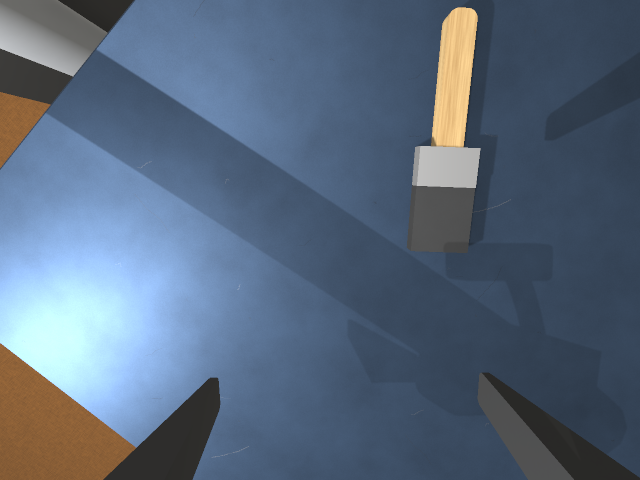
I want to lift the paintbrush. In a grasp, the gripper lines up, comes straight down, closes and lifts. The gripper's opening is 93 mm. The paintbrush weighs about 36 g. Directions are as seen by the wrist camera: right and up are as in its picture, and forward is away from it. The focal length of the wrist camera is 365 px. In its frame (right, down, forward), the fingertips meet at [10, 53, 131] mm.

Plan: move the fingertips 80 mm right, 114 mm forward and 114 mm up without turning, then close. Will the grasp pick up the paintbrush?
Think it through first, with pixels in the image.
Open fingertips: [385, 151] and [523, 148]
Their height above the table: 8 mm
Way in: clear.
The fingers overlap it by 5 mm from their tips.
Width at the pads: 39 mm
Once gripped, the pads press on it head-on.
Weight: about 36 g
Center of mass: [446, 155], 3 mm horizontally from the middle of where it's gripped
The pads can hold that.
Answer: Yes
